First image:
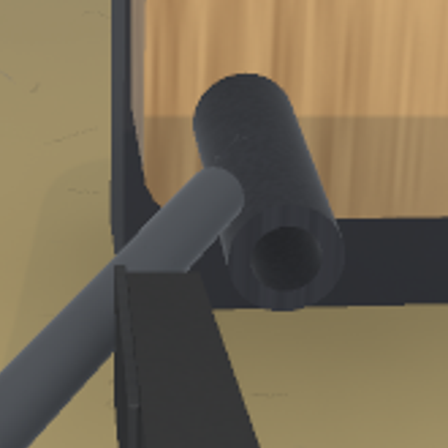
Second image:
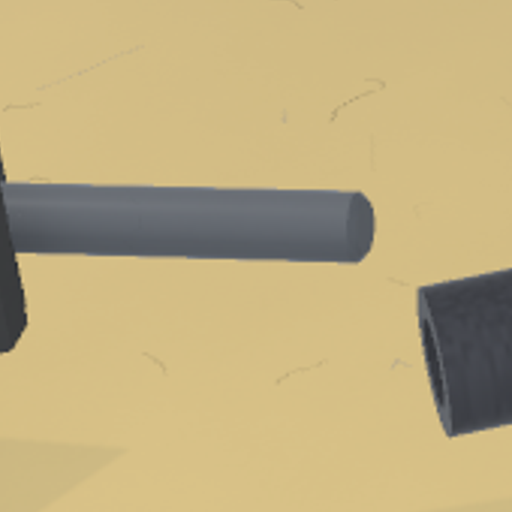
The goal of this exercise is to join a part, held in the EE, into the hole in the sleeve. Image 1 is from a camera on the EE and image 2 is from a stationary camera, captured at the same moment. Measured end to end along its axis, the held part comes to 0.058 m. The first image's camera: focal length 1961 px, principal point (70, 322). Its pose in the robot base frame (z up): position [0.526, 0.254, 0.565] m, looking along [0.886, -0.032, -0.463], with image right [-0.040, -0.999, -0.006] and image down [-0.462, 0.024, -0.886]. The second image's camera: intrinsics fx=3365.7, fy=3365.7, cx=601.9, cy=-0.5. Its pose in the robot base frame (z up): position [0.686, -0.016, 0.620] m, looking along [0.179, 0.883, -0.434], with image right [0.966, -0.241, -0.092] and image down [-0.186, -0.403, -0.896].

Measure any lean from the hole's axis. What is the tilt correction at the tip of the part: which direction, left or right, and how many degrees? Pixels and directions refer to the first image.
Left, 26°
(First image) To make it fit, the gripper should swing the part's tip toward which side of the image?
Left
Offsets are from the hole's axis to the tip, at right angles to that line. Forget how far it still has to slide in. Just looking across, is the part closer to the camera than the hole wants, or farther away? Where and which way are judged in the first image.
closer
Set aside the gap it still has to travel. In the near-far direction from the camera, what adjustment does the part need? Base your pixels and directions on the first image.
Move it farther from the camera.
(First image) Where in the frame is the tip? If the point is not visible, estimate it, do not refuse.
(219, 191)
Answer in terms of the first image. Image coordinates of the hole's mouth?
(286, 259)
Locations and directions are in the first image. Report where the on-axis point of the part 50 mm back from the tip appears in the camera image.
(7, 416)
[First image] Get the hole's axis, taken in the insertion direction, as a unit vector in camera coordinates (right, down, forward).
[-0.04, -0.46, 0.89]
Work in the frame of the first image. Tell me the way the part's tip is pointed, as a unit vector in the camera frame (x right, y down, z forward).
[0.42, -0.43, 0.80]
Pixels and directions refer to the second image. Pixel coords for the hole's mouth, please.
(433, 362)
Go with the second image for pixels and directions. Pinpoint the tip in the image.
(365, 227)
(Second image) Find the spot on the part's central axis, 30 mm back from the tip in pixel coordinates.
(36, 218)
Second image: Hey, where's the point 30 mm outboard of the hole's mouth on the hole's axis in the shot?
(77, 437)
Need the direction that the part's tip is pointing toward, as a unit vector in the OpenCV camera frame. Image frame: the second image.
[0.97, 0.01, -0.25]
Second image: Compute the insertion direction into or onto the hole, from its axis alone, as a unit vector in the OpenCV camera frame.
[0.97, -0.19, 0.18]
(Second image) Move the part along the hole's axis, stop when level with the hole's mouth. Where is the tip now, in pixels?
(402, 219)
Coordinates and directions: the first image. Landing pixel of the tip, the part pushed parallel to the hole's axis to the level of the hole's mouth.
(215, 179)
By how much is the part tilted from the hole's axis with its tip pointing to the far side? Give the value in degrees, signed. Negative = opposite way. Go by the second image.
-24
